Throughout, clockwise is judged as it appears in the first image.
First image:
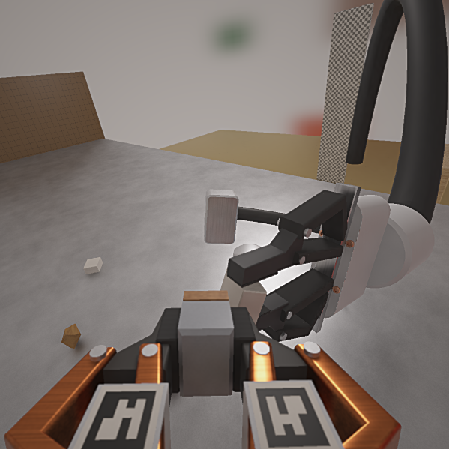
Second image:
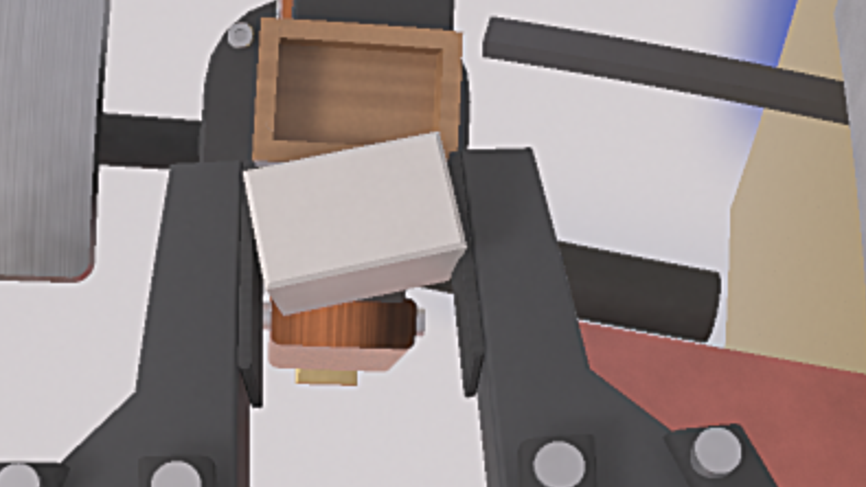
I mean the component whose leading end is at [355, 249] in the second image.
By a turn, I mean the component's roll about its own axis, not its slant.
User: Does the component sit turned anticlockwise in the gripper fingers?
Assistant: no
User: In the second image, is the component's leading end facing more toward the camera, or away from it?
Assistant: away
